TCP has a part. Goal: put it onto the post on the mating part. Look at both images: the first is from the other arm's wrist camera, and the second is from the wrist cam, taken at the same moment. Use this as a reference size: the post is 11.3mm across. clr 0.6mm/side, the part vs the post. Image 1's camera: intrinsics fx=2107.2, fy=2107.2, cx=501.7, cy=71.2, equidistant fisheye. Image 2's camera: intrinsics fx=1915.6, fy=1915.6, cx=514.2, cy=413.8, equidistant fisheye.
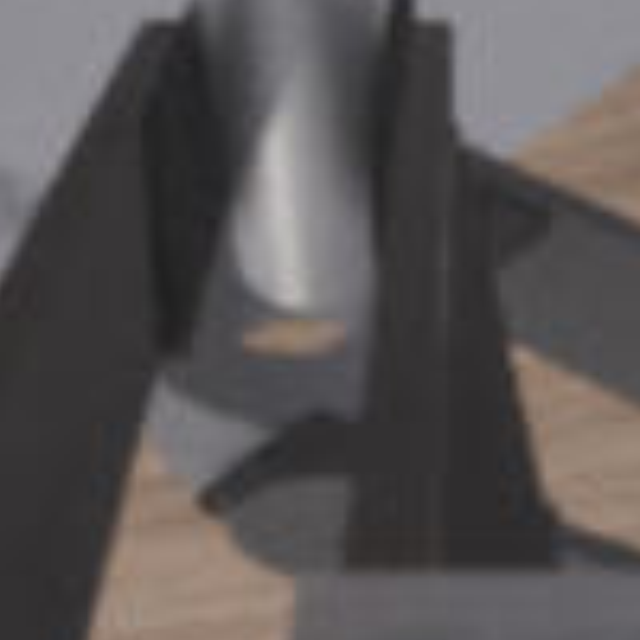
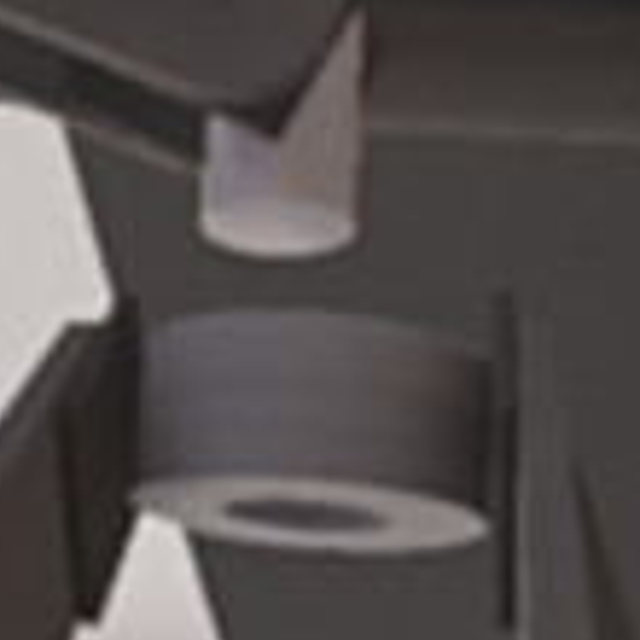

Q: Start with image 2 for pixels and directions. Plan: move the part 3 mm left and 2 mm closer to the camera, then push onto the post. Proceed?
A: No. Swing the part's back end 3° right and 2° closer to the camera, pivoting on its leading end. Then make that move, and guide it straight on.

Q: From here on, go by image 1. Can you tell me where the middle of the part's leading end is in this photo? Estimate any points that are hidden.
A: (291, 287)

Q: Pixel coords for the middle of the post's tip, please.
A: (315, 244)

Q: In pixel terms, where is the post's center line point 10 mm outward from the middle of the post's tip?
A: (324, 325)

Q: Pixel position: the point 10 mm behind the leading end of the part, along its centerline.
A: (296, 367)

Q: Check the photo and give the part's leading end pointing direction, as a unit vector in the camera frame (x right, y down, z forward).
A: [0.03, -0.71, -0.70]

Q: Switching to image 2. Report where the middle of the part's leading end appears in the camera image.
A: (320, 361)

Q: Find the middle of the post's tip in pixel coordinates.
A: (278, 227)

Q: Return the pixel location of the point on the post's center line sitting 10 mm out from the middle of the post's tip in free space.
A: (273, 356)

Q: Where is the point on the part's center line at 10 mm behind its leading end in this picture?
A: (309, 494)

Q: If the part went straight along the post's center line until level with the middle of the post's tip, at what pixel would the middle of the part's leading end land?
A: (324, 240)

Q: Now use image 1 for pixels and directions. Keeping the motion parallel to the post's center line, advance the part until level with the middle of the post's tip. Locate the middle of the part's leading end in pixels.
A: (280, 208)

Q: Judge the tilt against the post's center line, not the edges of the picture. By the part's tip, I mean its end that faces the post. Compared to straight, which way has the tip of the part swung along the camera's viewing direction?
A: Away from the camera

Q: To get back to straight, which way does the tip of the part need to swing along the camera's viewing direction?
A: Toward the camera
